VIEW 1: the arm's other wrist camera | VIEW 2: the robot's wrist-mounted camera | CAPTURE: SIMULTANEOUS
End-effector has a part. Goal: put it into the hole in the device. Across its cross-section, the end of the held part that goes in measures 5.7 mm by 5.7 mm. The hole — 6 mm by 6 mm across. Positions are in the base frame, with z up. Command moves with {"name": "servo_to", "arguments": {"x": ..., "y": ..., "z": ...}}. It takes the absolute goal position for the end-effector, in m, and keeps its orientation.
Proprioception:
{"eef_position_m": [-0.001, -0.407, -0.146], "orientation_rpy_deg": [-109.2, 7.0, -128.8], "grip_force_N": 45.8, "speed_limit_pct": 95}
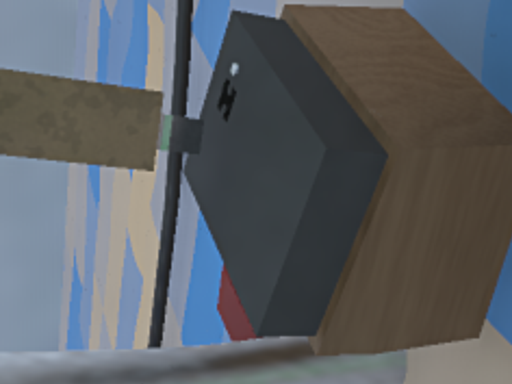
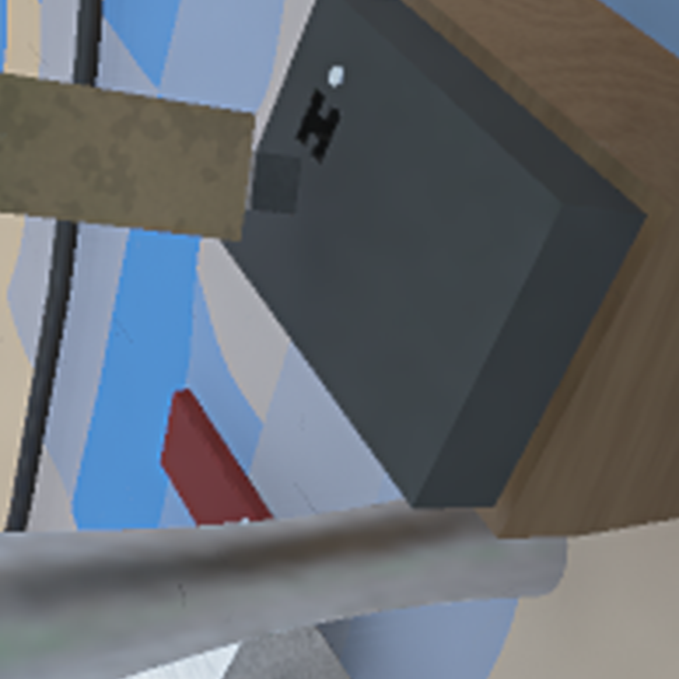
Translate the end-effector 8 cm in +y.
{"name": "servo_to", "arguments": {"x": -0.001, "y": -0.327, "z": -0.146}}
